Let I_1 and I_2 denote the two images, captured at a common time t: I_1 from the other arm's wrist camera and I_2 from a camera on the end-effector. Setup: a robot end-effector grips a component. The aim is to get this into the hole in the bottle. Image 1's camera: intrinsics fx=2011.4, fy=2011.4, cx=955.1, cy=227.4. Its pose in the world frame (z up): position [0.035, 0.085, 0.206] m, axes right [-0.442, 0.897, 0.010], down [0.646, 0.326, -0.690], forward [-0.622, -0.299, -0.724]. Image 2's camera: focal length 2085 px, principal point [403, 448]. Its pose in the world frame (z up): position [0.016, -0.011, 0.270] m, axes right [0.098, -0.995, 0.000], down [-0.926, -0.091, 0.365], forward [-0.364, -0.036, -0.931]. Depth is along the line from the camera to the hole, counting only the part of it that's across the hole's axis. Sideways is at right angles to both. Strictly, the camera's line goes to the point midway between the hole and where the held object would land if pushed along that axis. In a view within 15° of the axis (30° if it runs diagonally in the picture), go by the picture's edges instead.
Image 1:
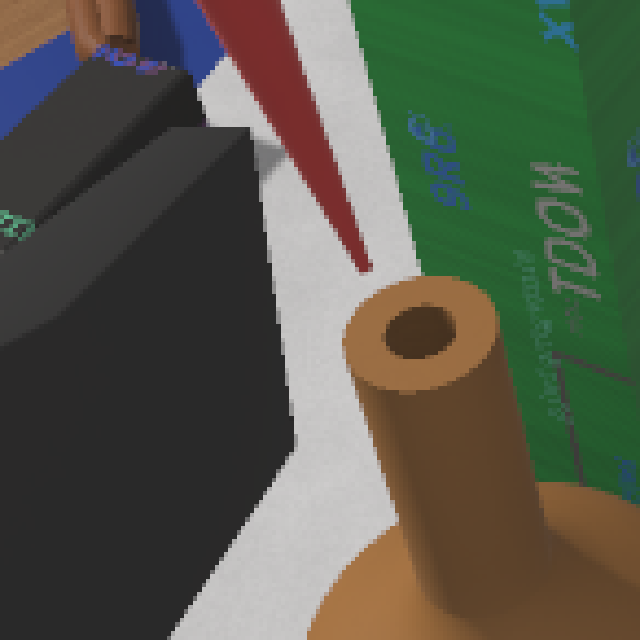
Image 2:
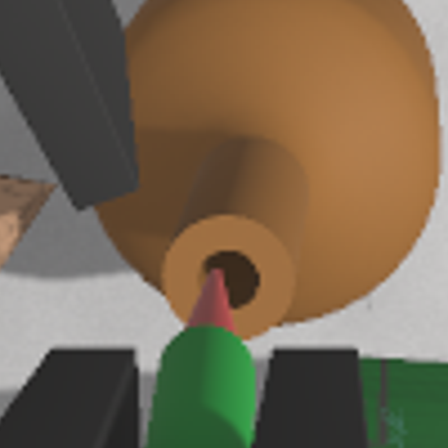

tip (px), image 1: [364, 267]
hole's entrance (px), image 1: [420, 332]
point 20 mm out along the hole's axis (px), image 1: [371, 156]
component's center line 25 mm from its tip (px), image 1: [252, 28]
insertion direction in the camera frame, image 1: [-0.01, 0.69, 0.72]
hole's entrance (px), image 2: [228, 279]
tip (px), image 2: [215, 274]
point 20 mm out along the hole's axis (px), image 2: [210, 347]
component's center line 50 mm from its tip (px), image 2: [200, 439]
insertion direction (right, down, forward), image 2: [0.00, -0.37, 0.93]
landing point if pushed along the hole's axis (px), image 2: [225, 237]
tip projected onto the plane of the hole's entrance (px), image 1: [395, 368]

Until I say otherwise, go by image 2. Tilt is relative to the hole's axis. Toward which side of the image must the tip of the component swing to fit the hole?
Right

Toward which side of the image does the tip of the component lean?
Left

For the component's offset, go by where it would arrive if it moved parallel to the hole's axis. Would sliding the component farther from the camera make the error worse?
No

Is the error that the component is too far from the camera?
No

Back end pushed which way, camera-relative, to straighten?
Away from the camera.

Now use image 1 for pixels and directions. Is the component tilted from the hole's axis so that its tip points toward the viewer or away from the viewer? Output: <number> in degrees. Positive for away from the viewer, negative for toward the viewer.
1

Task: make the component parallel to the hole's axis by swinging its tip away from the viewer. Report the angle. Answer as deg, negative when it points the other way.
-1
